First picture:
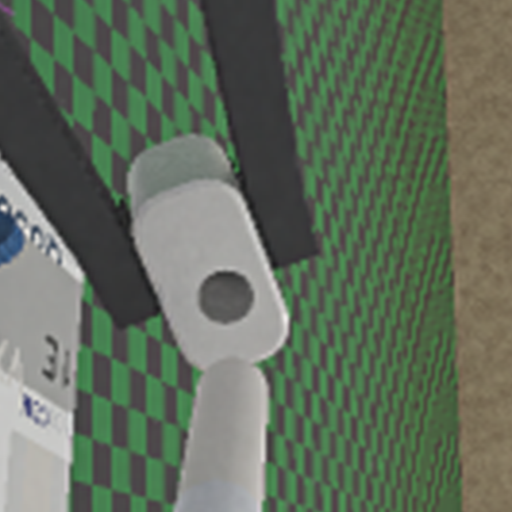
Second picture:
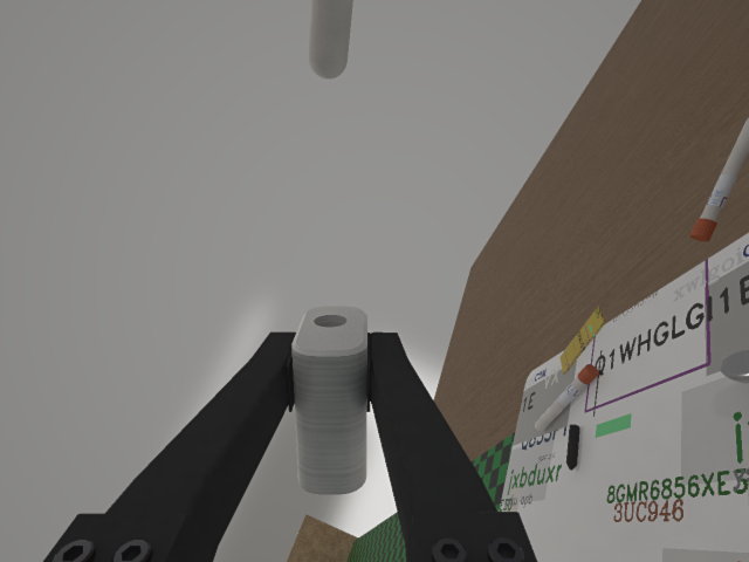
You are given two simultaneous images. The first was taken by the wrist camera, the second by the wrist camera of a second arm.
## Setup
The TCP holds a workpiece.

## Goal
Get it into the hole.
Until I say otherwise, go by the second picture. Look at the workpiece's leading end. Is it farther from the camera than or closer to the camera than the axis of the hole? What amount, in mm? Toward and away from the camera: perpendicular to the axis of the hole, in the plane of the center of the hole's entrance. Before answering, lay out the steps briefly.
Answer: The second picture: tip at [326, 78], hole at [330, 320]
The first picture: tip at [233, 380], hole at [225, 297]
Let g be the gap along the axis, d the offset away from the second picture's camera, and s the offset to the right in the second picture
s ≈ 0.1 mm
In the second picture it looks 59.4 mm out along the axis: 0.93 g + 0.37 d = 59.4
In the first picture it looks 11.5 mm out along the axis: 0.29 g + 0.94 d + 0.2 s = 11.5
Solving: g = 67.3 mm, d = -8.5 mm
So: Closer, 8.5 mm
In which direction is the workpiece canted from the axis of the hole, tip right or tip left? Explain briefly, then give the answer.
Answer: Tip at [326, 78]
10 mm back along its center line: [329, 33]
If it were straight, that would be at [325, 33]
The difference has a component of 4.6 px right
At about 4.21 px/mm, that's 4.6 / 4.21 = 1.1 mm
Its back end leans asin(1.1 / 10) = 6° that way, so its tip points left
So: Left
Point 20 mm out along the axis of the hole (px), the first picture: [234, 330]
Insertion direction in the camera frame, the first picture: [-0.17, -0.36, 0.92]
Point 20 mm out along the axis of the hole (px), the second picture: [329, 257]
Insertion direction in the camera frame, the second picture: [-0.01, 0.96, 0.29]
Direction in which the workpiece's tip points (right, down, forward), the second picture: [-0.13, 0.94, 0.32]
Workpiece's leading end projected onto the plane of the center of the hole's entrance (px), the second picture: [331, 331]
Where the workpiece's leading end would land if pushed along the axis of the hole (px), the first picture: [203, 256]
